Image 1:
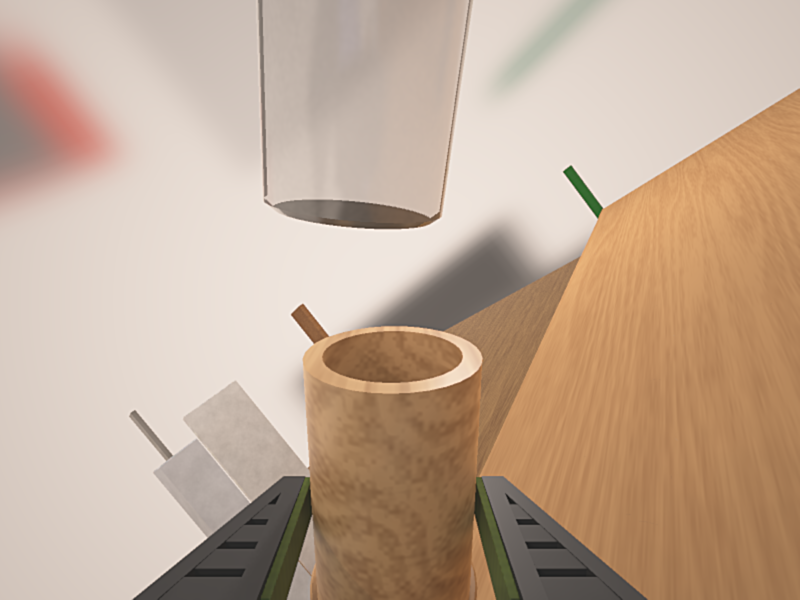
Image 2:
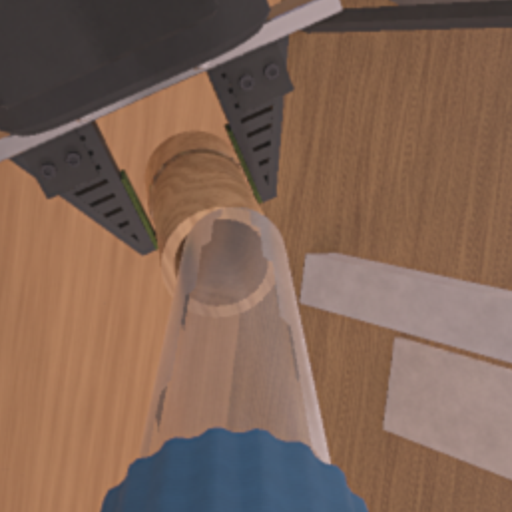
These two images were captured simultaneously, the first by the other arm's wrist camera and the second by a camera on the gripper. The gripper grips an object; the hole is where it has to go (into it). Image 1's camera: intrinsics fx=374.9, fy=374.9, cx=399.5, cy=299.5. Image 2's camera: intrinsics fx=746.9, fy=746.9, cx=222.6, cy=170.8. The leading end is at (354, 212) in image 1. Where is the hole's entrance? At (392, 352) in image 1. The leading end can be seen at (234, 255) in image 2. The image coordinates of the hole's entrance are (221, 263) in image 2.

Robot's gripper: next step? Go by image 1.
Tilt the object's rear end 5 degrees to the left and 9 degrees further from the camera, pivoting on its leading end. Shift the object 5.8 mm to the right and 13.0 mm further from the camera. Then slide it straight in.
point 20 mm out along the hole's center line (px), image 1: (392, 247)
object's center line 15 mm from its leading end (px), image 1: (361, 92)
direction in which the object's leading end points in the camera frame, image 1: [-0.10, 0.92, 0.37]
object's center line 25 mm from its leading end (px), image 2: (234, 293)
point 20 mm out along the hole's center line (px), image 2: (232, 296)
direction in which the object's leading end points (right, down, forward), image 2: [0.02, -0.21, 0.98]
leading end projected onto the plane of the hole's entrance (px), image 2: (219, 215)
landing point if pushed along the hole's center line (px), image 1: (359, 383)

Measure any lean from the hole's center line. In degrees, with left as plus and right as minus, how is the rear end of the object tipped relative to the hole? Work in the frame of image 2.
+7°

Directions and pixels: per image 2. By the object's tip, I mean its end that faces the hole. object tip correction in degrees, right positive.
-7
